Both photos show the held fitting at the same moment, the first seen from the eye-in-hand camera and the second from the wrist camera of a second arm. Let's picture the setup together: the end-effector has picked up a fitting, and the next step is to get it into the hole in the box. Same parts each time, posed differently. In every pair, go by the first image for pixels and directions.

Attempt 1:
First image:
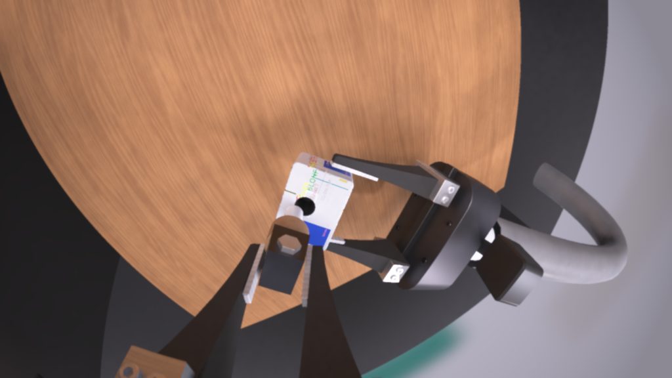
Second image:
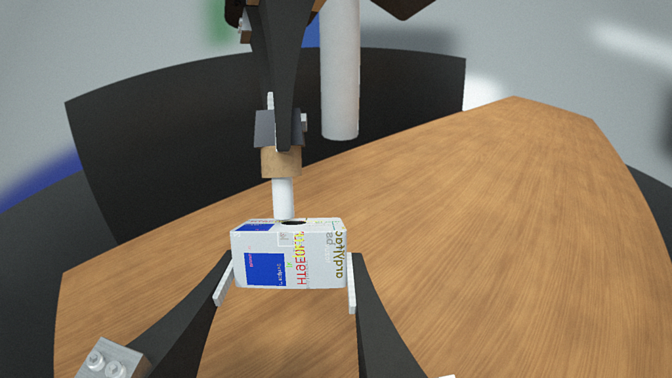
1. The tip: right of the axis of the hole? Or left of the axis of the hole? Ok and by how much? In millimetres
Left, 4.5 mm

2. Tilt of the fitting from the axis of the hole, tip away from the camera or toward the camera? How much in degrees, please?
Toward, 1°

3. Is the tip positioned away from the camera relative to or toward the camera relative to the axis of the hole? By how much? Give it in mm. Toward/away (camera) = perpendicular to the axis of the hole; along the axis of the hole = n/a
Away, 4.9 mm

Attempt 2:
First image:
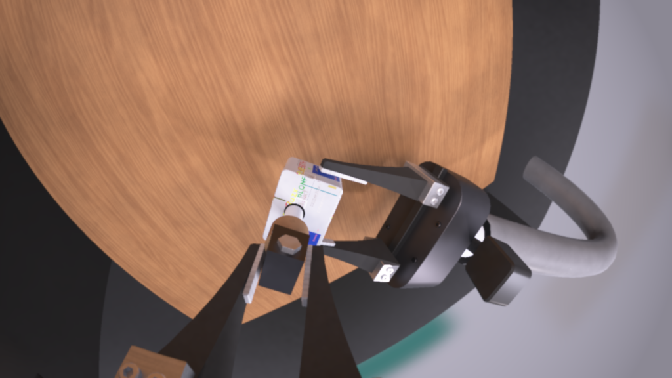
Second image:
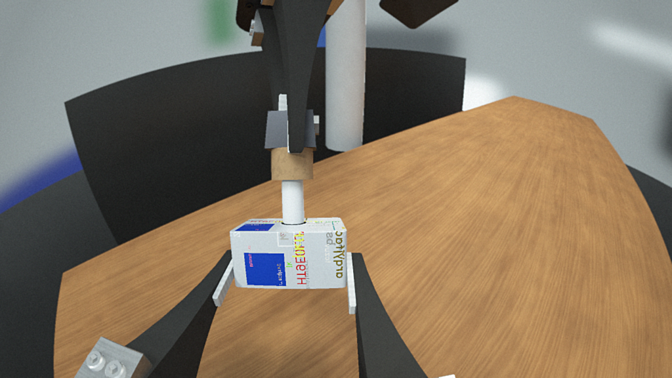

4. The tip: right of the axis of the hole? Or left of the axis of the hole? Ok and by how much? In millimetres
Left, 0.1 mm

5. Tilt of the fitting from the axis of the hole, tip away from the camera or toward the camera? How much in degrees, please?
0°

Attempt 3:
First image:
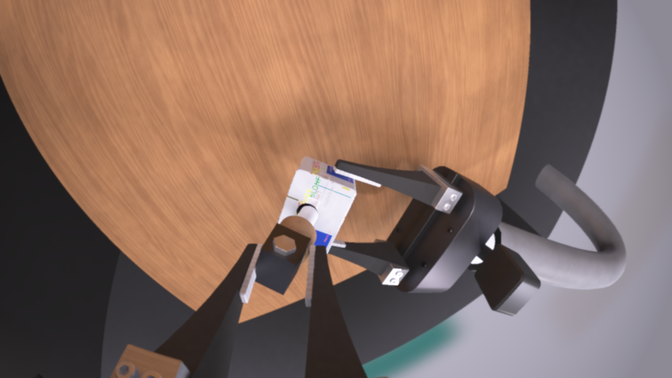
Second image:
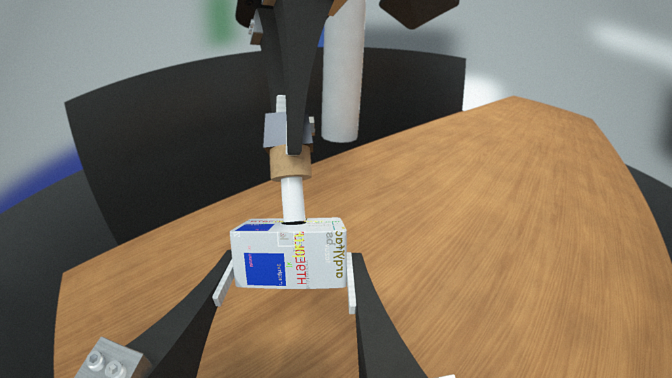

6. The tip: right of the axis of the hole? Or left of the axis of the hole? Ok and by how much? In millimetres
Right, 1.4 mm

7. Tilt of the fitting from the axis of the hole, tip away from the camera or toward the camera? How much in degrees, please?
Toward, 3°

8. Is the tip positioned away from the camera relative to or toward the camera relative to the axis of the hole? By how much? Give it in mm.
Toward, 0.5 mm

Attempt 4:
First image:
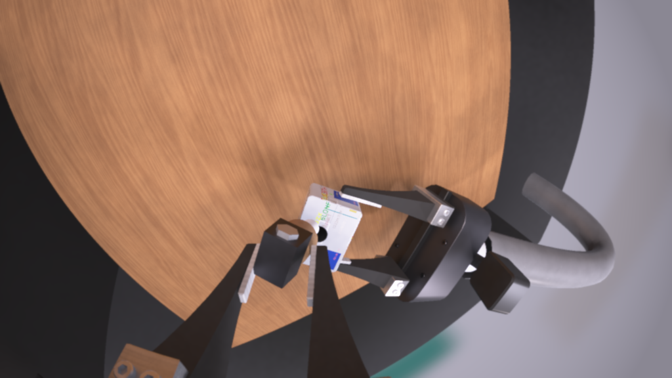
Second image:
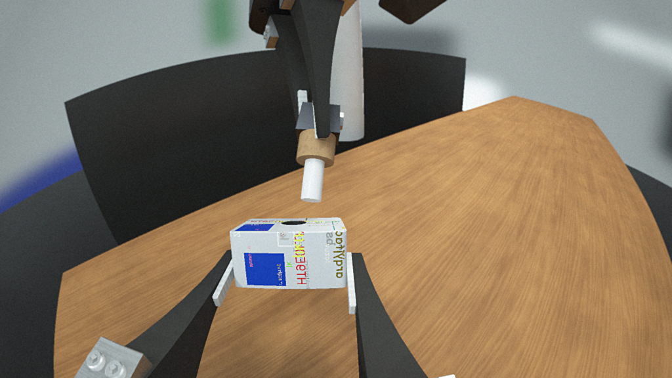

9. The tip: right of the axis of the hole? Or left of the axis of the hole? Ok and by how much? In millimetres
Left, 4.8 mm

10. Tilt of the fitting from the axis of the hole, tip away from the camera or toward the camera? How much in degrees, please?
Away, 10°

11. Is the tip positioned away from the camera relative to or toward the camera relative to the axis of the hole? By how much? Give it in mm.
Toward, 9.4 mm

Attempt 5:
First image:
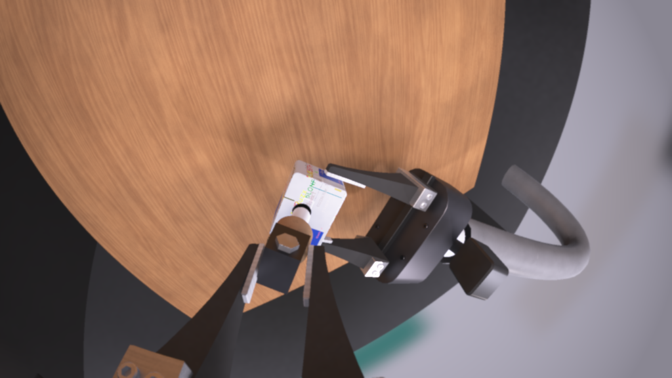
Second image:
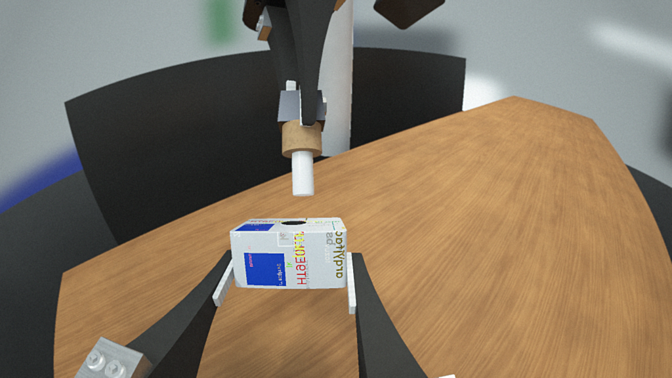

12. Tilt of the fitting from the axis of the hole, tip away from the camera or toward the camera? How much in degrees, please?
Away, 2°

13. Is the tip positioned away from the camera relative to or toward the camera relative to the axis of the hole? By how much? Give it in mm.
Toward, 5.1 mm

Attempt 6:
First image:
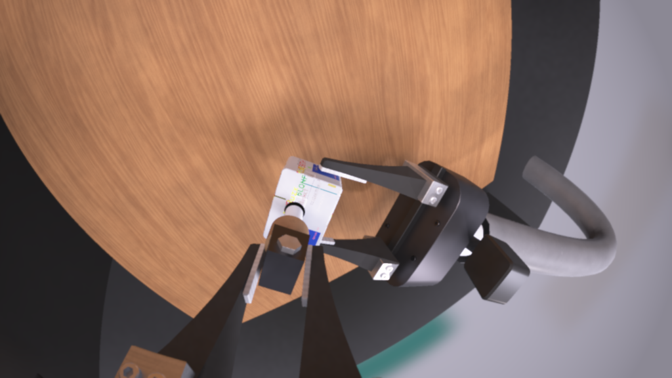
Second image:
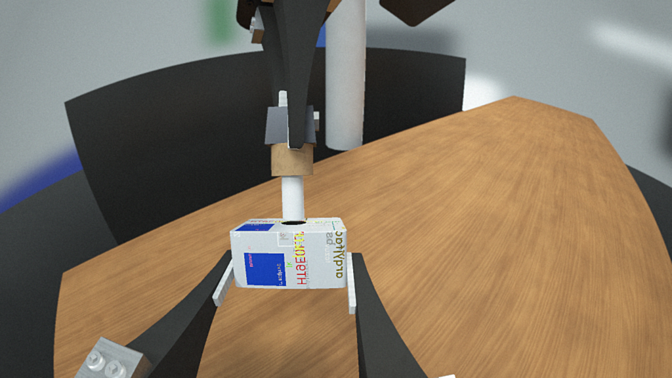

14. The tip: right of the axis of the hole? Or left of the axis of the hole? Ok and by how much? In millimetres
0.0 mm

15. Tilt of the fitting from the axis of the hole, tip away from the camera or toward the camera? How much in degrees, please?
0°

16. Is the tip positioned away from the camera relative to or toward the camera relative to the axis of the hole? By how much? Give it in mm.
0.0 mm
